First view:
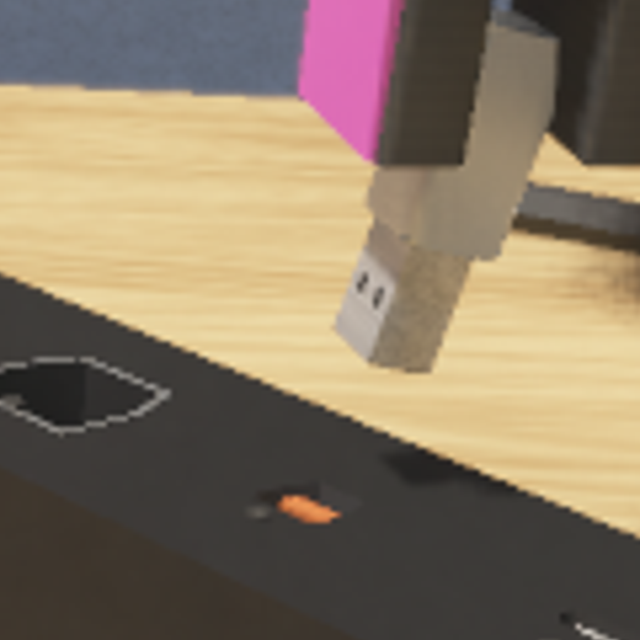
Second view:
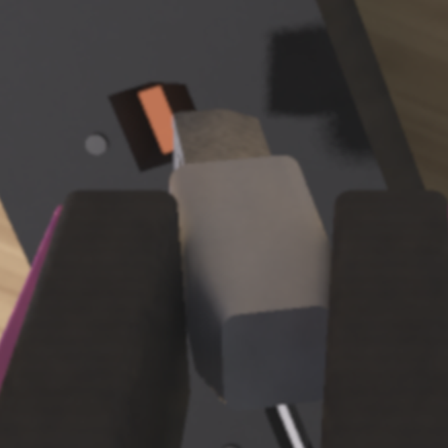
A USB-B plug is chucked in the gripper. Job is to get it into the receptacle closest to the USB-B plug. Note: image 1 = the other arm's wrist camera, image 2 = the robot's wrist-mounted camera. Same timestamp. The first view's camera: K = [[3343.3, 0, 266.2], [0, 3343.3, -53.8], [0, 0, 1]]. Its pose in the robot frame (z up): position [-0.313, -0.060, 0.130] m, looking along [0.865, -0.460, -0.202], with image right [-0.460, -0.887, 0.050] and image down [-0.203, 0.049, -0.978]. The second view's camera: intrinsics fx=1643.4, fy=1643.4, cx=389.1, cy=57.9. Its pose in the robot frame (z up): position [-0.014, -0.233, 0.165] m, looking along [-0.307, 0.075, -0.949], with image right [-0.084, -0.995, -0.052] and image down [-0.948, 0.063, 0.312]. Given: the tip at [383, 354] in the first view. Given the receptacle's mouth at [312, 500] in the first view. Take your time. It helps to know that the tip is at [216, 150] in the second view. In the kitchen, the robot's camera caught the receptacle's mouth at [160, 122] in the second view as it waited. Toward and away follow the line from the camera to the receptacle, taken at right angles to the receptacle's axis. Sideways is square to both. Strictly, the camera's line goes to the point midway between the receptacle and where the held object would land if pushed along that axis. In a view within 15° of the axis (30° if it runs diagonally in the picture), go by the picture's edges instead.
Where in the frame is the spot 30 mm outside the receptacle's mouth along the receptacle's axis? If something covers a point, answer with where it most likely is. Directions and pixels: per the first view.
[330, 178]
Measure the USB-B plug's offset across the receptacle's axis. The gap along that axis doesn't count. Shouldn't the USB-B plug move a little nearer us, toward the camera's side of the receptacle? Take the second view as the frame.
No
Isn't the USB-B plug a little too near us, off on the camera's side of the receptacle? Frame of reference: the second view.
Yes
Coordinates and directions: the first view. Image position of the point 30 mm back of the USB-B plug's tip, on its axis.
[498, 49]
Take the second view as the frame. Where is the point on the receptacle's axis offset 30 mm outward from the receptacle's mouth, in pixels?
[88, 258]
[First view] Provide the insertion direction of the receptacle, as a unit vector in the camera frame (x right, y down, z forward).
[-0.05, 0.98, 0.20]
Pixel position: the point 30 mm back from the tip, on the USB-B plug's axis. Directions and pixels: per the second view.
[271, 336]
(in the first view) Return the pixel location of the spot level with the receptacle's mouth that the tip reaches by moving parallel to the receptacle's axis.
[375, 484]
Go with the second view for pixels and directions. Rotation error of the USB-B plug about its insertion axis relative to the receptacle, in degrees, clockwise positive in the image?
+20
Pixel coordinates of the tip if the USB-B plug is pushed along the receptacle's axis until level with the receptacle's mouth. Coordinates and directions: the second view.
[236, 101]
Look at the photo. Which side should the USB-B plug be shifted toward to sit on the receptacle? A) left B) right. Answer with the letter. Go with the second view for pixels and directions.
A
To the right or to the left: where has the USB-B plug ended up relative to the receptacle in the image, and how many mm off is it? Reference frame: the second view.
To the right, 5.6 mm
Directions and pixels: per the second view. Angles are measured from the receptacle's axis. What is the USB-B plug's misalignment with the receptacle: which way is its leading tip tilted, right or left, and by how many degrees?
Left, 17 degrees
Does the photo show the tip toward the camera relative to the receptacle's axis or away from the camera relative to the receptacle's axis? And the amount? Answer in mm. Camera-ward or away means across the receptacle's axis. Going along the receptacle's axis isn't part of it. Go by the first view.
away, 5.1 mm
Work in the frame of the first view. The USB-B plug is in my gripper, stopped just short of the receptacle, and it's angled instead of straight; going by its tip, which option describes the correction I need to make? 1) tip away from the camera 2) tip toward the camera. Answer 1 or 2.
1
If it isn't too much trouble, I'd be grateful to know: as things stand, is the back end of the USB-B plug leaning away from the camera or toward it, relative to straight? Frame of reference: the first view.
Away
